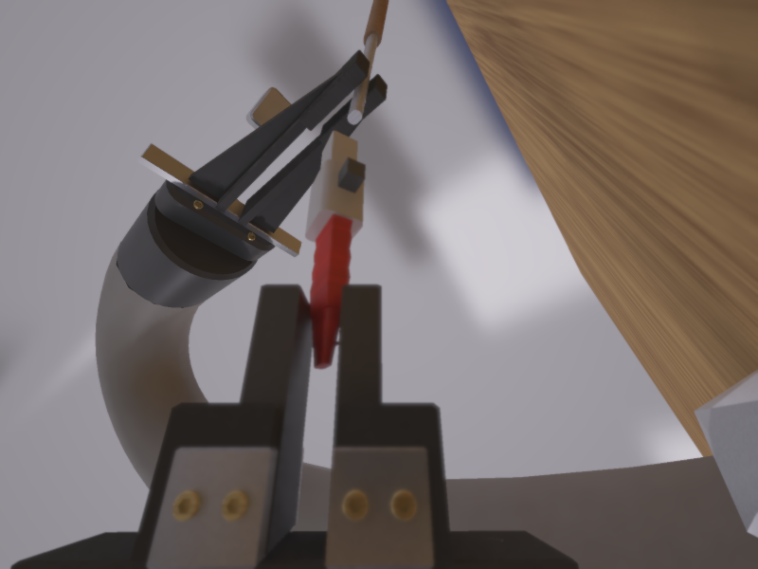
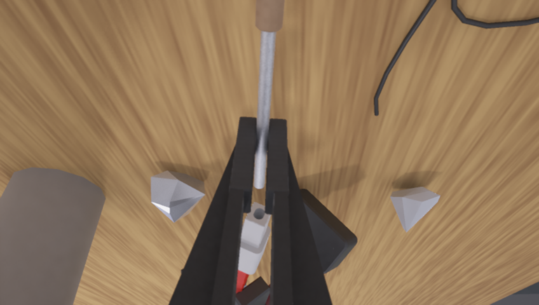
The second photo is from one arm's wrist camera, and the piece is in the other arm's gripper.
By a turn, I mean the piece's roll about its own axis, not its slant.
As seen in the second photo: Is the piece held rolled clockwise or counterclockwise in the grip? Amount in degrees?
Counterclockwise, 29°
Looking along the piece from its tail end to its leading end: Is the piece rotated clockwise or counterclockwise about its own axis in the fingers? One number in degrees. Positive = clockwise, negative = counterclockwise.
29
